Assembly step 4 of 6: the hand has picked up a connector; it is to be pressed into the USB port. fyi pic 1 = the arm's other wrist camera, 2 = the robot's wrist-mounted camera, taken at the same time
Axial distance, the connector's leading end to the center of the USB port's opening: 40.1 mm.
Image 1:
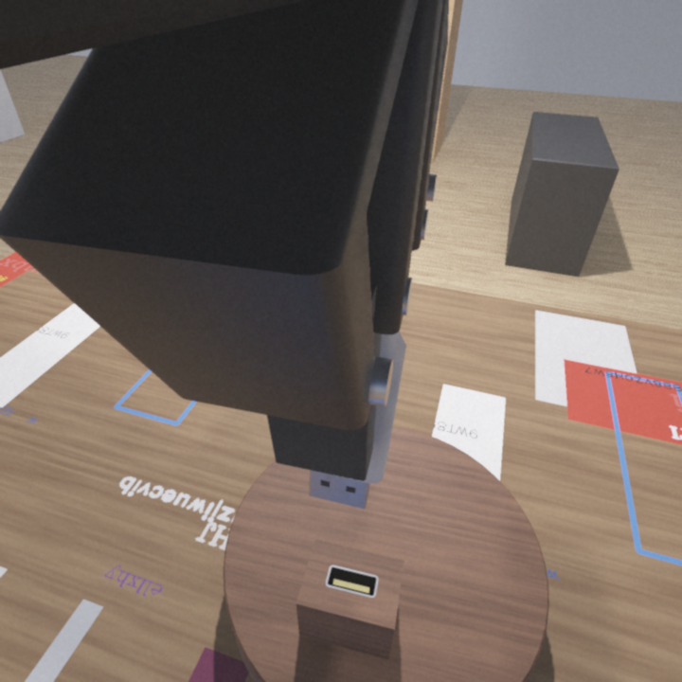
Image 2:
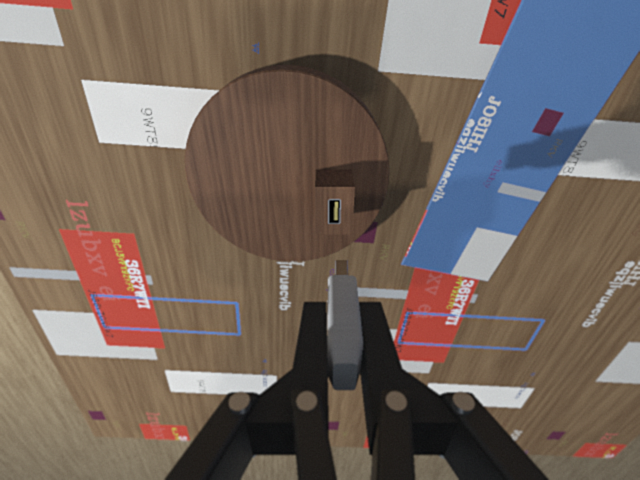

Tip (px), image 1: (339,494)
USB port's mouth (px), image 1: (352,581)
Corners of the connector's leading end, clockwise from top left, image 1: (314,478), (369,491), (365,510), (308,496)
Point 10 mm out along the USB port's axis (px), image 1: (353,562)
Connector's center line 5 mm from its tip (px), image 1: (340,479)
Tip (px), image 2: (340,272)
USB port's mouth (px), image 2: (334,211)
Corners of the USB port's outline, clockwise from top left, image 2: (329,200), (339,199), (339,223), (328,223)
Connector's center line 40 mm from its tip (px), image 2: (344,360)
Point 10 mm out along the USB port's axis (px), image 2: (335,222)
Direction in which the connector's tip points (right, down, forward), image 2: [0.03, -0.53, 0.85]
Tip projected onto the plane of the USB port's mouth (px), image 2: (337,218)
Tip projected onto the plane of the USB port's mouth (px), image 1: (337,582)
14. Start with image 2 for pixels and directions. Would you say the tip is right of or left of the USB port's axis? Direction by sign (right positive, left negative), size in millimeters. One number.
+1
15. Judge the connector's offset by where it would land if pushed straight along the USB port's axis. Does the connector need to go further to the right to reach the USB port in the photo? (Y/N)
N
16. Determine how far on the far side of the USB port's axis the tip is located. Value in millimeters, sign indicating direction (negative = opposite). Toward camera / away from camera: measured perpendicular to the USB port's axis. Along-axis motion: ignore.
+4
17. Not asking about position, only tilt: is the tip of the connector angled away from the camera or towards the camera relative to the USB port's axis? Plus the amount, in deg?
Away, 2°
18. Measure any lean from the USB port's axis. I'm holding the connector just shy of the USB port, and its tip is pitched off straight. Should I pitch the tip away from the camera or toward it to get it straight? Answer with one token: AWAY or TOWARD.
TOWARD
